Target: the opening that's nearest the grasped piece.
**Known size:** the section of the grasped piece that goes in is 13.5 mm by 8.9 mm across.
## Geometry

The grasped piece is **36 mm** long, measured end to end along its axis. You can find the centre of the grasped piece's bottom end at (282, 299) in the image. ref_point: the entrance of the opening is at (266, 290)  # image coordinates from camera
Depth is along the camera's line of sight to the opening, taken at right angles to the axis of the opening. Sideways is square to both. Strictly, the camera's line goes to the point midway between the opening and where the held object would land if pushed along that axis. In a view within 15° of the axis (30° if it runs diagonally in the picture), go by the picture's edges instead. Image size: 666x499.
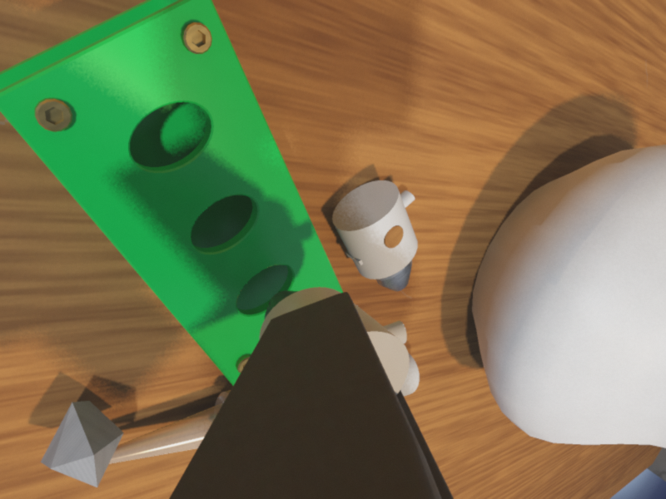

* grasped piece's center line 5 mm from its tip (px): (290, 307)
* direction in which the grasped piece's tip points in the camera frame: [-0.43, -0.27, 0.86]
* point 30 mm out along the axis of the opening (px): (341, 366)
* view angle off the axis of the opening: 41 deg
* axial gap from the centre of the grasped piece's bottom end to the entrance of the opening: 2.9 mm
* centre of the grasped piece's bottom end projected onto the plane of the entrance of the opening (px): (276, 293)
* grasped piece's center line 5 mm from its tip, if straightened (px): (293, 310)

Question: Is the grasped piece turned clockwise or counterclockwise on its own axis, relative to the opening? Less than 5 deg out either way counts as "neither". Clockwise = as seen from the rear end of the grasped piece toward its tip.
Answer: clockwise

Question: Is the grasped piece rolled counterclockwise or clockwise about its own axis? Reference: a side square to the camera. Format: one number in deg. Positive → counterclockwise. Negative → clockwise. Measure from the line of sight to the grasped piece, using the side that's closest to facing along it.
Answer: -29

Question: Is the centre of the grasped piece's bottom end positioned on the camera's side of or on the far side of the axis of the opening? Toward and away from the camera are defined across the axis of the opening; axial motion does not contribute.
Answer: far side

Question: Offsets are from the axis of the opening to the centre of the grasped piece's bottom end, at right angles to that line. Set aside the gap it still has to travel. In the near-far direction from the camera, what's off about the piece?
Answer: It's too far from the camera.

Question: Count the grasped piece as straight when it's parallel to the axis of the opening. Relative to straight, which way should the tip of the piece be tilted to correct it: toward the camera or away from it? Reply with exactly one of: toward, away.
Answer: toward

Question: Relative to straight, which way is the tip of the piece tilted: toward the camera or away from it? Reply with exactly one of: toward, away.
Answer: away

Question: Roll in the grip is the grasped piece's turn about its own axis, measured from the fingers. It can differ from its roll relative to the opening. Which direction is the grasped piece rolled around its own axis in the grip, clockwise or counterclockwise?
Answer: clockwise
